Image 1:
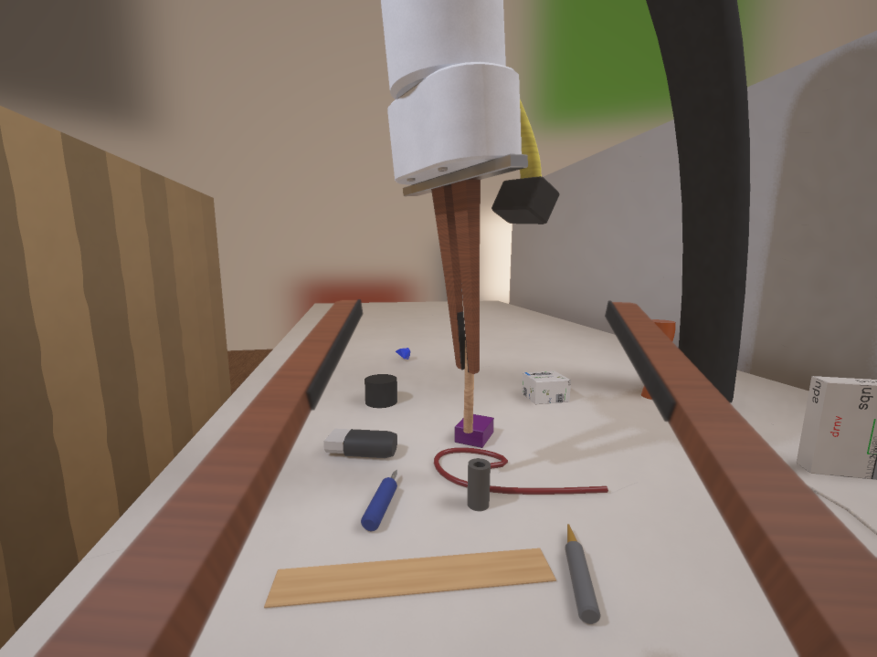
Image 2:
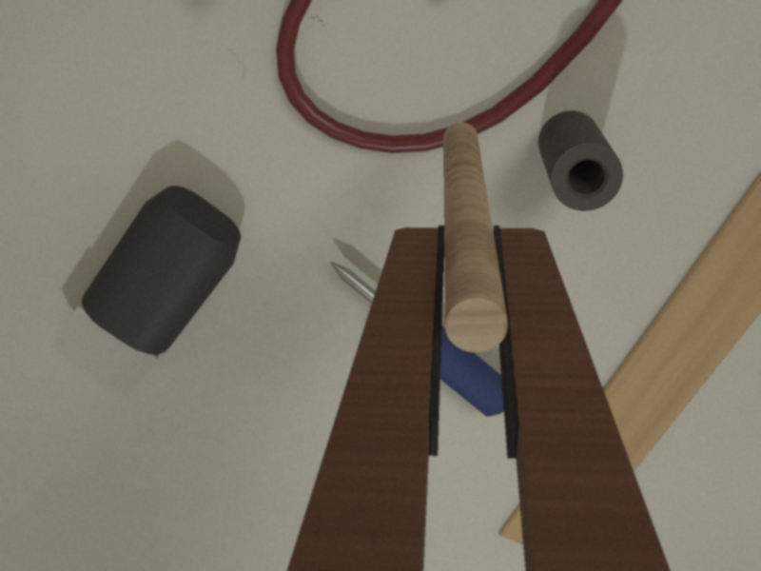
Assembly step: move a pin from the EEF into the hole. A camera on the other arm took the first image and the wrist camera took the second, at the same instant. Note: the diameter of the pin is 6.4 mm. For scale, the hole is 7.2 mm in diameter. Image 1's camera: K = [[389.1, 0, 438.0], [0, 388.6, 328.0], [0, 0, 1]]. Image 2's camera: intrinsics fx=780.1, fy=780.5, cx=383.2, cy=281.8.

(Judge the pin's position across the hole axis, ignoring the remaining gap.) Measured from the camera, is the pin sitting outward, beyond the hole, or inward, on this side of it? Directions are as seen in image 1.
Outward
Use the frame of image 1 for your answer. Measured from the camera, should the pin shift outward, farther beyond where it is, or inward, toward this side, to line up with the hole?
Inward
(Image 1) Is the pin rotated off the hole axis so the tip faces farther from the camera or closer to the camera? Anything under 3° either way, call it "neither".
neither
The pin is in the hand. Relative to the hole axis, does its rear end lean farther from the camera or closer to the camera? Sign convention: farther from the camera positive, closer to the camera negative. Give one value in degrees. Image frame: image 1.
-1
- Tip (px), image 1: [468, 431]
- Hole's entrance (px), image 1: [479, 463]
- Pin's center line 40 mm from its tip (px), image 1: [469, 375]
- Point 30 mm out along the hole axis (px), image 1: [480, 418]
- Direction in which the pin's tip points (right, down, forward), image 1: [-0.01, 0.98, 0.20]
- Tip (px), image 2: [460, 139]
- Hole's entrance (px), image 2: [587, 177]
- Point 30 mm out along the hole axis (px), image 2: [614, 234]
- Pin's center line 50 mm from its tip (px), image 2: [469, 247]
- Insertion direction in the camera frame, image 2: [0.09, -0.43, 0.90]
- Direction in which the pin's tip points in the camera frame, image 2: [0.07, -0.44, 0.90]
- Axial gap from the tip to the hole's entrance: 9.4 mm
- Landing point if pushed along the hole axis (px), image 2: [460, 126]
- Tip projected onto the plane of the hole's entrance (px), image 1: [467, 443]
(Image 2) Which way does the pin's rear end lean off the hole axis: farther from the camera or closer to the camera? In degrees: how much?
Farther, 1°
